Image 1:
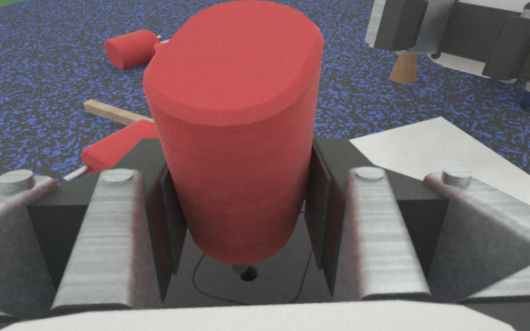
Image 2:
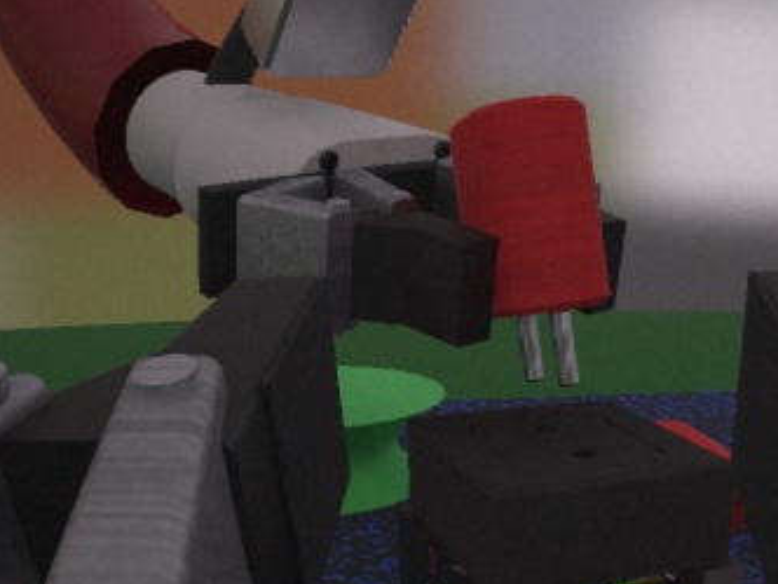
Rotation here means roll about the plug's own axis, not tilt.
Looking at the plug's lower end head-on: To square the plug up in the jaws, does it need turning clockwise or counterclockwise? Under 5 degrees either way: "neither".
Clockwise
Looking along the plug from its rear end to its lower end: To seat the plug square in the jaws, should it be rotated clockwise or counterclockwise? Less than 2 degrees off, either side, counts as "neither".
Counterclockwise
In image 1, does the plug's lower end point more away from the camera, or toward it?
Away
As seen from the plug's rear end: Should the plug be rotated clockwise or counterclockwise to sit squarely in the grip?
Counterclockwise
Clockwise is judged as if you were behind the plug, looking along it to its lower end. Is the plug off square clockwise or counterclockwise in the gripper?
Clockwise
